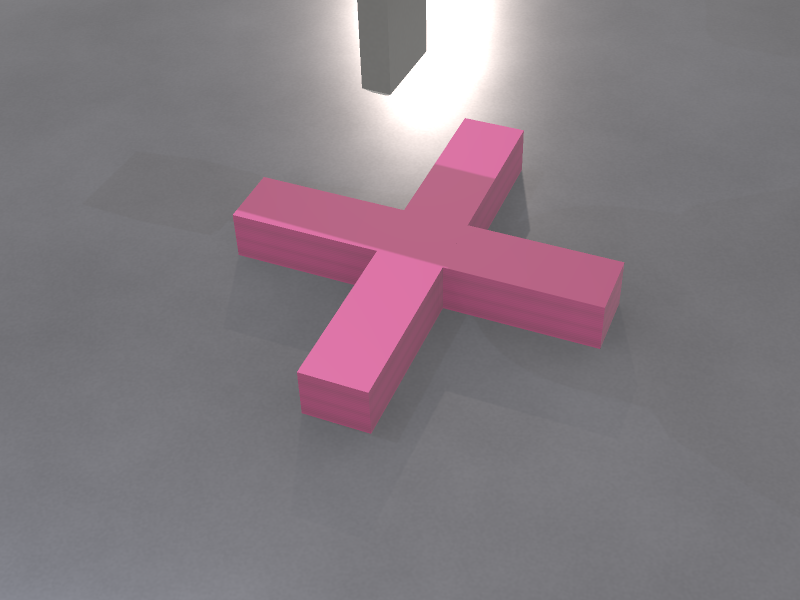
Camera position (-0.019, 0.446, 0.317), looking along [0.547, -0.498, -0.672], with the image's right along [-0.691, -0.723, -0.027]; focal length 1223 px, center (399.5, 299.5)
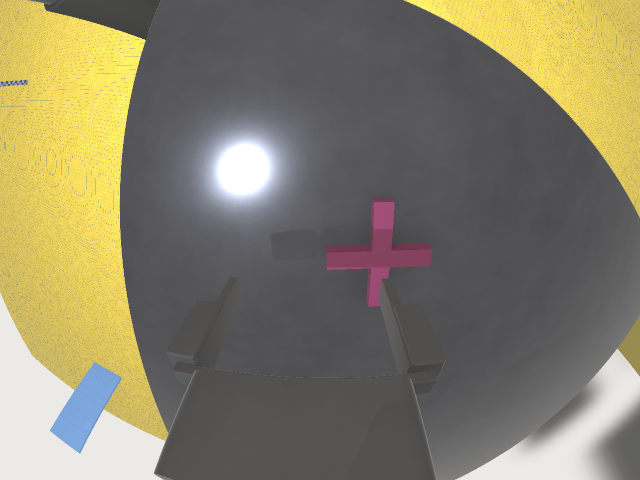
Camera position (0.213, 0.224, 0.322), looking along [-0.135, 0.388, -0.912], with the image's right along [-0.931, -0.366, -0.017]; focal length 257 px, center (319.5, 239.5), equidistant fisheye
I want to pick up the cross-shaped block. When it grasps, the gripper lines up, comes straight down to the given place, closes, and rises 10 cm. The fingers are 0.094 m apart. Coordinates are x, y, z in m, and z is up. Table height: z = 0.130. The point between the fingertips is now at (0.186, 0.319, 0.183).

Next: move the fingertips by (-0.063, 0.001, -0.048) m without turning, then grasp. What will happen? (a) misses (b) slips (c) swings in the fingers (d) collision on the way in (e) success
e

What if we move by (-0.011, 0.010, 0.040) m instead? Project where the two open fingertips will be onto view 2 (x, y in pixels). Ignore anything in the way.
(238, 343) and (399, 345)

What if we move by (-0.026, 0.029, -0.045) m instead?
(275, 292) and (380, 292)

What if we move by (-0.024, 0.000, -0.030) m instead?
(280, 275) and (398, 275)

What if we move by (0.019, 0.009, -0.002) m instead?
(215, 285) and (348, 288)

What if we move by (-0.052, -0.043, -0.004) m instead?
(335, 258) and (467, 256)

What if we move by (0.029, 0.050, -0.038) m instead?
(212, 293) and (314, 297)

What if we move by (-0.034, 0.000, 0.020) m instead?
(283, 322) and (428, 319)
